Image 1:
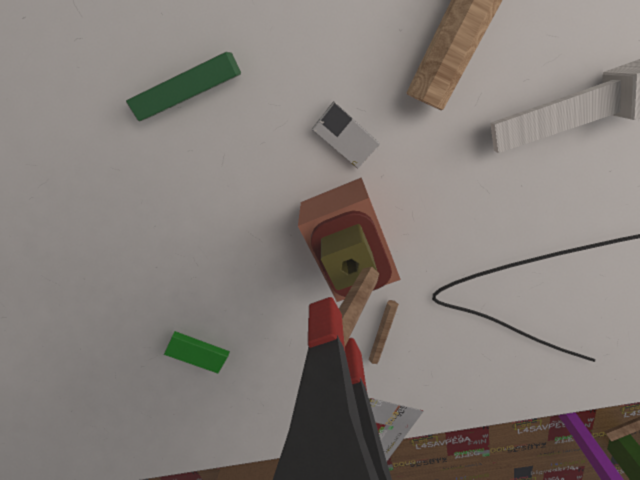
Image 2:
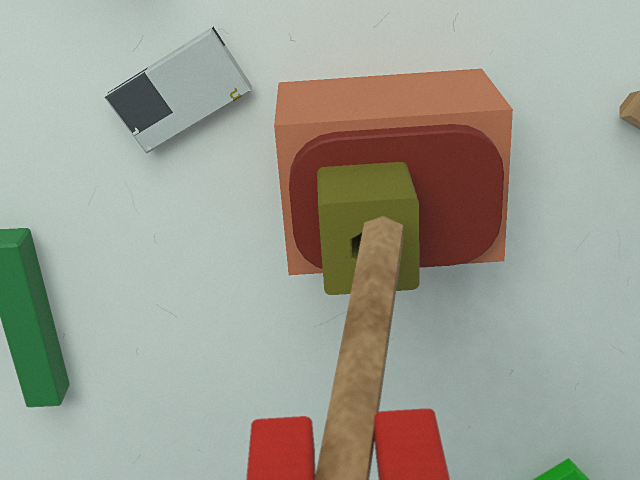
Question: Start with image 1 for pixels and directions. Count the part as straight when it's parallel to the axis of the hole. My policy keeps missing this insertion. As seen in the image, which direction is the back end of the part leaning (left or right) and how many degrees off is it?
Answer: Left, 21 degrees

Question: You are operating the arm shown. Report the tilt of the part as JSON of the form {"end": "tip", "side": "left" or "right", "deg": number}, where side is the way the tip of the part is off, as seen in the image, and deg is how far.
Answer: {"end": "tip", "side": "right", "deg": 21}

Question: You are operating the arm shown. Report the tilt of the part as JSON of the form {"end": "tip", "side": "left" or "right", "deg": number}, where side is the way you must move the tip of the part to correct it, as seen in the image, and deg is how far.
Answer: {"end": "tip", "side": "left", "deg": 21}

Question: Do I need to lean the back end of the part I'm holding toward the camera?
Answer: No.

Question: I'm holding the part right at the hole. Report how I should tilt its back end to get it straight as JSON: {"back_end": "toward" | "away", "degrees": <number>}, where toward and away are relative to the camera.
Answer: {"back_end": "away", "degrees": 9}

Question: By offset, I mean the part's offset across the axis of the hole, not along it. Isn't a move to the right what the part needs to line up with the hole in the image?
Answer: No
